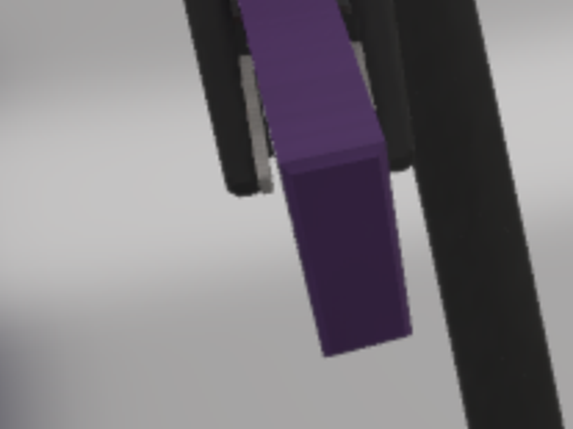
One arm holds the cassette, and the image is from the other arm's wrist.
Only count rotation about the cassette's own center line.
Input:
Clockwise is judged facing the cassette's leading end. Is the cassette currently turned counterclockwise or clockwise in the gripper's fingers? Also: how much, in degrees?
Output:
2° counterclockwise
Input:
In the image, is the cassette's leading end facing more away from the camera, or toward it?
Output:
Toward
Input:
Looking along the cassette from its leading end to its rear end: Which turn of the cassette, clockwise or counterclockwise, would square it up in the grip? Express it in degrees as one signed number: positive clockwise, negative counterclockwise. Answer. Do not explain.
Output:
2
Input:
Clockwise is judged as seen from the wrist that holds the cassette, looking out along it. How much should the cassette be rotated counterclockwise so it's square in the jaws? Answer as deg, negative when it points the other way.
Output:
2
